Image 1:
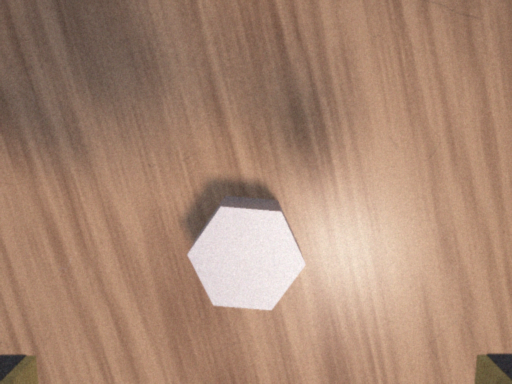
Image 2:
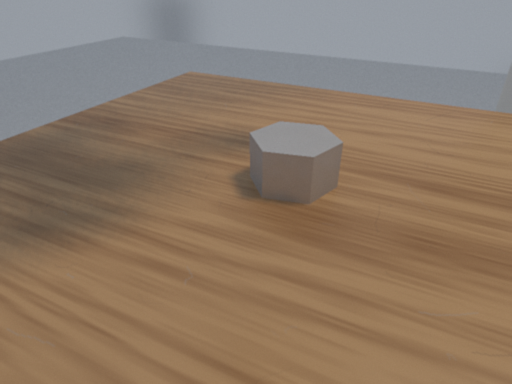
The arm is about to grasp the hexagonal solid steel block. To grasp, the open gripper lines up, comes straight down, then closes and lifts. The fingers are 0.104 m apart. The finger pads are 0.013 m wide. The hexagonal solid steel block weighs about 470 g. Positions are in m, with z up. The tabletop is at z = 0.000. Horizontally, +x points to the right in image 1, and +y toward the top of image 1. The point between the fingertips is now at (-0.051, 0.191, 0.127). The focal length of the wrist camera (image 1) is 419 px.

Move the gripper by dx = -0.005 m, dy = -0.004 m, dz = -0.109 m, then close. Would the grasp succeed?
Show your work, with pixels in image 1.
Open fingertips: (142, 255) and (351, 255)
Their height above the table: 0.019 m
Way in: clear.
The fingers overlap it by 0.011 m from their tips.
Width at the pads: 0.055 m
Once gripped, the pads press on it head-on.
Weight: about 470 g
Center of mass: (247, 250), 0.002 m horizontally from the middle of where it's gripped
The pads can hold that.
Answer: Yes.
